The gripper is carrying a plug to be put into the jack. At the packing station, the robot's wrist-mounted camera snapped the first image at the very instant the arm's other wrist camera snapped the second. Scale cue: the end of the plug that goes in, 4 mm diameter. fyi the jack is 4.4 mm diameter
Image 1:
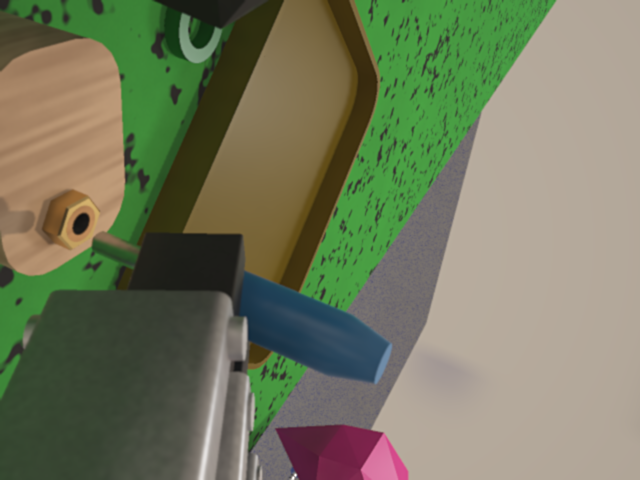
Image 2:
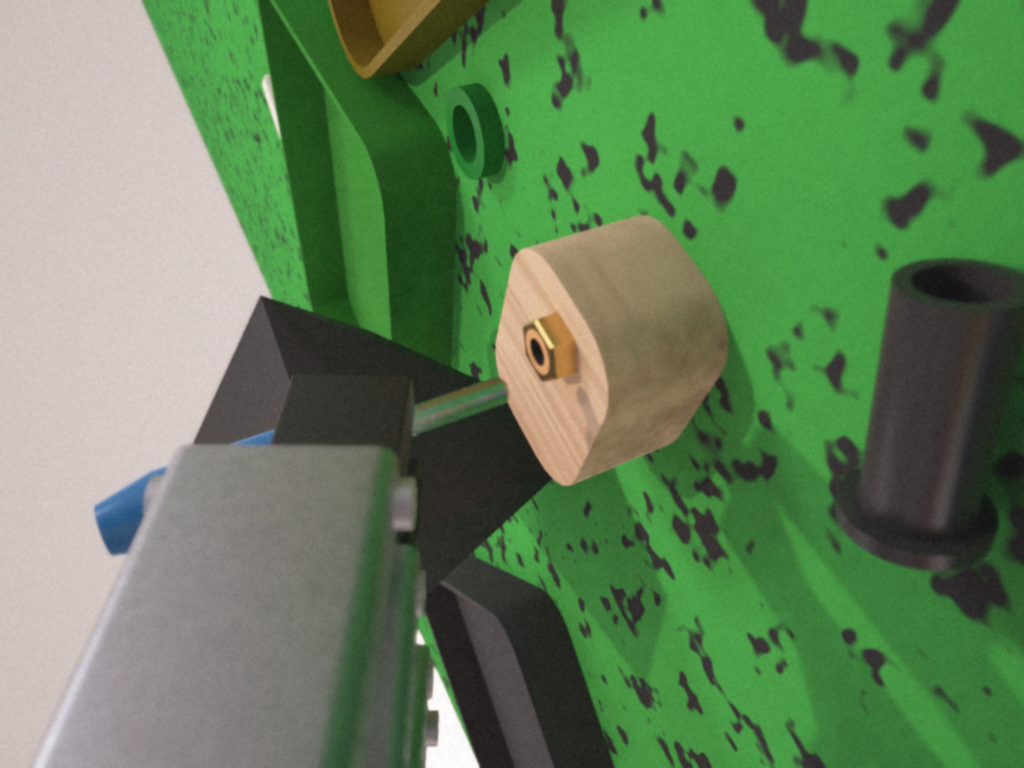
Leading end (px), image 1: [97, 240]
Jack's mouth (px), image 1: [81, 223]
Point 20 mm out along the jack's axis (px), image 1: [172, 262]
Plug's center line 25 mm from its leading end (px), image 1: [219, 293]
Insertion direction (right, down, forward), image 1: [-0.89, -0.34, 0.30]
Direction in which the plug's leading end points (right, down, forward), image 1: [-0.89, -0.34, 0.30]
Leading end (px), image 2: [505, 388]
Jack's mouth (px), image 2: [537, 352]
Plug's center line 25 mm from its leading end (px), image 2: [335, 448]
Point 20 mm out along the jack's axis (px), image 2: [409, 395]
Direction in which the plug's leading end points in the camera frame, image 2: [0.89, -0.31, 0.34]
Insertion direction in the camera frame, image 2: [0.89, -0.31, 0.34]
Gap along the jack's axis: 6.8 mm
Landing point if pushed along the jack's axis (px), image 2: [547, 373]
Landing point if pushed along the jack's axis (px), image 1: [66, 227]
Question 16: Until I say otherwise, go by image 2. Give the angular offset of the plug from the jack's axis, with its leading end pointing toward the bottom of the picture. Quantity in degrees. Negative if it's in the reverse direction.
0
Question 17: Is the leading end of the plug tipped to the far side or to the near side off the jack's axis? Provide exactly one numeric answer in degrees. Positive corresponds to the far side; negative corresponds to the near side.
0
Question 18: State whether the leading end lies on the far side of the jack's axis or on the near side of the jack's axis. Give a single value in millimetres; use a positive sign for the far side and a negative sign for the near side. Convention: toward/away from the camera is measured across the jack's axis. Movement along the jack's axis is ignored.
-0.8
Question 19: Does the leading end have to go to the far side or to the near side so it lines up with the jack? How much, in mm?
0.8 mm to the far side
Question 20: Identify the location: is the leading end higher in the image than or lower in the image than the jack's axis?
Lower
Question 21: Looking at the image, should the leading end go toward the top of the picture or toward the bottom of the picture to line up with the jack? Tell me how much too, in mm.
3.4 mm up
